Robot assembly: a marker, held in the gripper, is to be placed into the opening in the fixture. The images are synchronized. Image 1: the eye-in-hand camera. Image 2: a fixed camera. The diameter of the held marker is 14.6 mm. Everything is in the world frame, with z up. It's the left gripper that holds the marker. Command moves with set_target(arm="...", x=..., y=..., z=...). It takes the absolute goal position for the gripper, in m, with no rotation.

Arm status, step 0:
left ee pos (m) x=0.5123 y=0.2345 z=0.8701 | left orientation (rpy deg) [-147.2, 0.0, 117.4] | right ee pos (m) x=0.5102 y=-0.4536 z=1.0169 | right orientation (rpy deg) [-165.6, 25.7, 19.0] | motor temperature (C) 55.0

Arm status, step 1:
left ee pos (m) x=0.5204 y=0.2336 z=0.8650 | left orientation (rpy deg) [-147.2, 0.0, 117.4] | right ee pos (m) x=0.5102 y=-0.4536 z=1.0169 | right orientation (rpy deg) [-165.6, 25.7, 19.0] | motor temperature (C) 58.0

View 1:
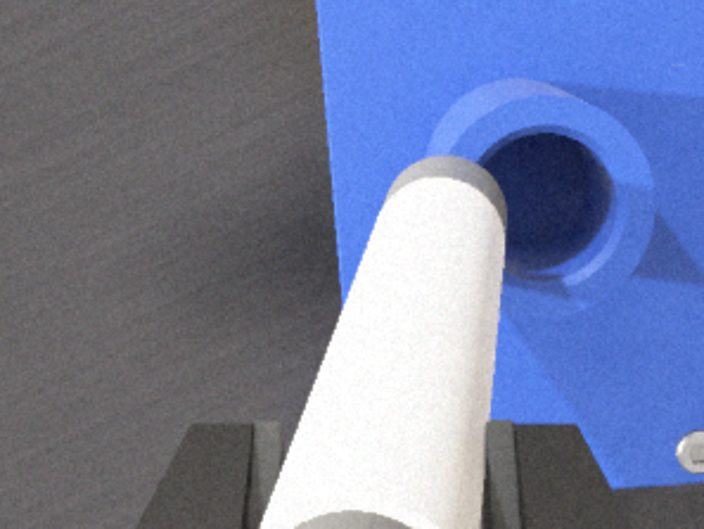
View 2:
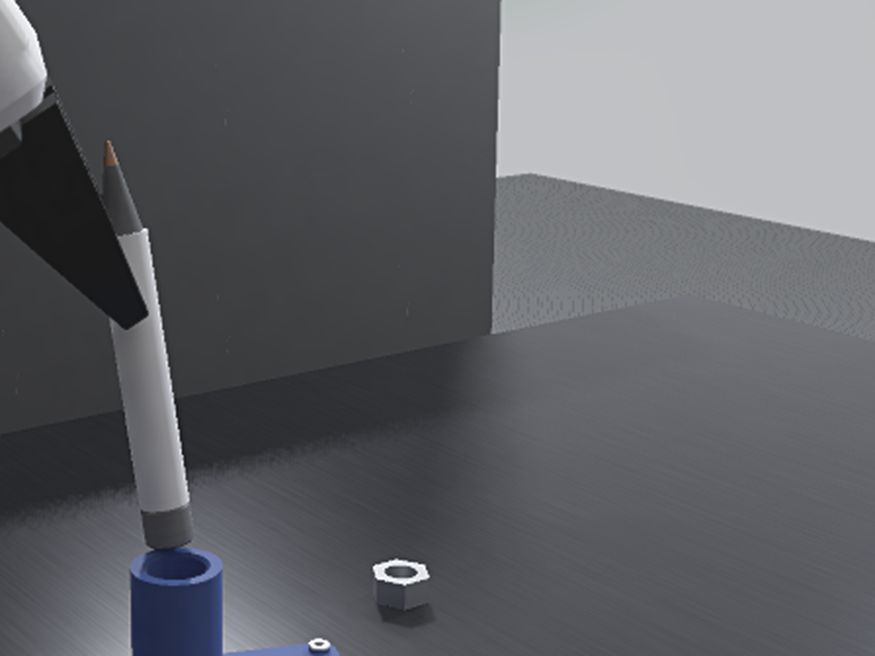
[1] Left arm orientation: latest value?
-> [-147.2, 0.0, 117.4]
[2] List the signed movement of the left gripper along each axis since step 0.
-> x=0.0081 y=-0.0009 z=-0.0051
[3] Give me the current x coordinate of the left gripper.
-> 0.5204 m
